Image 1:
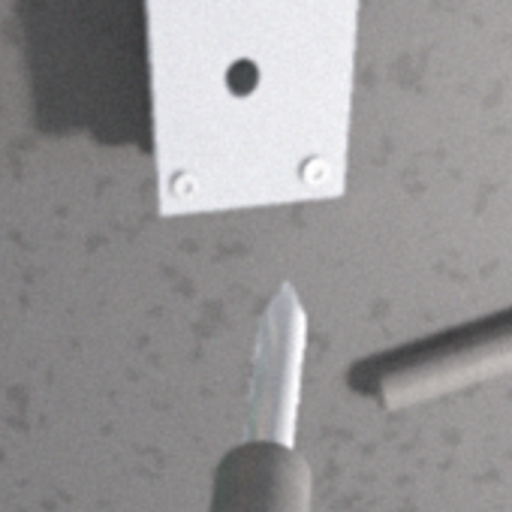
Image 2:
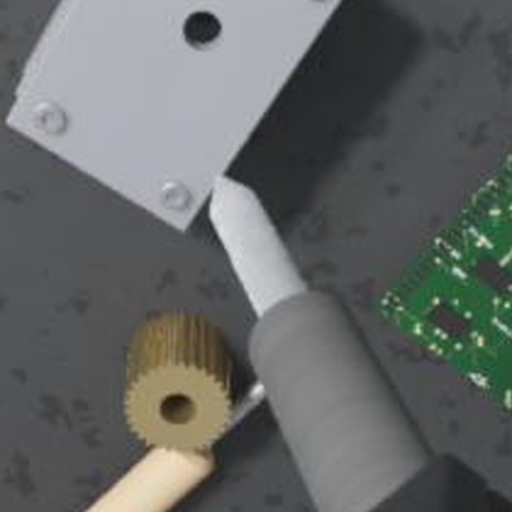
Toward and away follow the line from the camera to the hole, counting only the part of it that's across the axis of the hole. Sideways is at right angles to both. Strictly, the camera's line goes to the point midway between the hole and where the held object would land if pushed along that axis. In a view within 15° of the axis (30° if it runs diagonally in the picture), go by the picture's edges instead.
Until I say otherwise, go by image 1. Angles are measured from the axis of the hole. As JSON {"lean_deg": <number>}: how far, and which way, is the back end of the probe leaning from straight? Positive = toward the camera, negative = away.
{"lean_deg": -2.1}

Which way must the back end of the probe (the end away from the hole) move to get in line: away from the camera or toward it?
Toward it

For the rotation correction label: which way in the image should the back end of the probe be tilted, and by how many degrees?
Right, 11.7°

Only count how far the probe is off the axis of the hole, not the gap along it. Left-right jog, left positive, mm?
-1.1 mm

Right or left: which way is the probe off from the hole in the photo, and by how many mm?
Left, 1.1 mm

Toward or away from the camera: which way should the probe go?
Toward the camera

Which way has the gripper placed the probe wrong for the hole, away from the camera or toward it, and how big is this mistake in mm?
Away from the camera, 3.6 mm.

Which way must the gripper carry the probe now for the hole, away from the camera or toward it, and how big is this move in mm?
Toward the camera, 3.6 mm.
